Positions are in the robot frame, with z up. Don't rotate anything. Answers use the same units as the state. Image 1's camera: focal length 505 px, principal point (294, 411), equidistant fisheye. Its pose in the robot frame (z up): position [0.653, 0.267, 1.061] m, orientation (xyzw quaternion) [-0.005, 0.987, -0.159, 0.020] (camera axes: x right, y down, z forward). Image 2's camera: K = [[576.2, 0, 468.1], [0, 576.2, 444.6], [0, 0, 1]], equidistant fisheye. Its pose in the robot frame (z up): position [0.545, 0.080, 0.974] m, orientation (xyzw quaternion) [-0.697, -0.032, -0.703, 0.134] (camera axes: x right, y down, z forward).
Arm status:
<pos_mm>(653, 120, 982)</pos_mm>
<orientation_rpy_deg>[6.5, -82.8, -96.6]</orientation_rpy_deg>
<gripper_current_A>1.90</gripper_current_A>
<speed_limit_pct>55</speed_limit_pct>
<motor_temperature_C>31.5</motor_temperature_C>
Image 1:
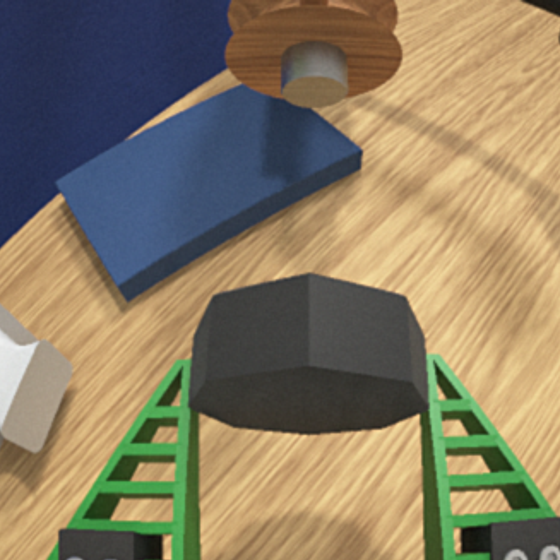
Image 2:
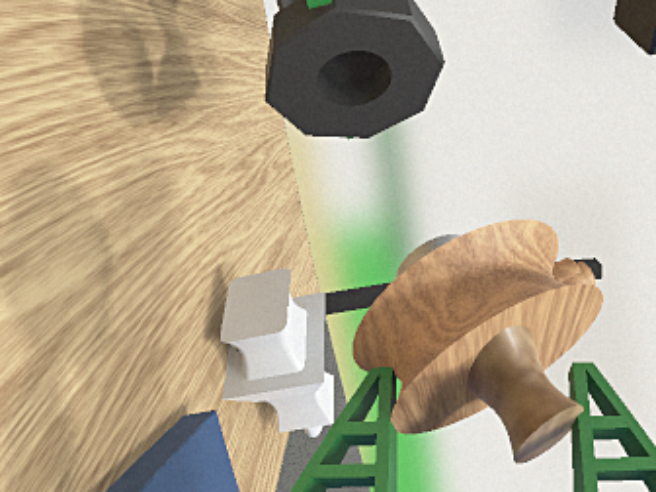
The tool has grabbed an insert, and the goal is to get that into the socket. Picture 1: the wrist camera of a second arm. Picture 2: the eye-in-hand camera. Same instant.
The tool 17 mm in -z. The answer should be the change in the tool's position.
(0, 0, -17)
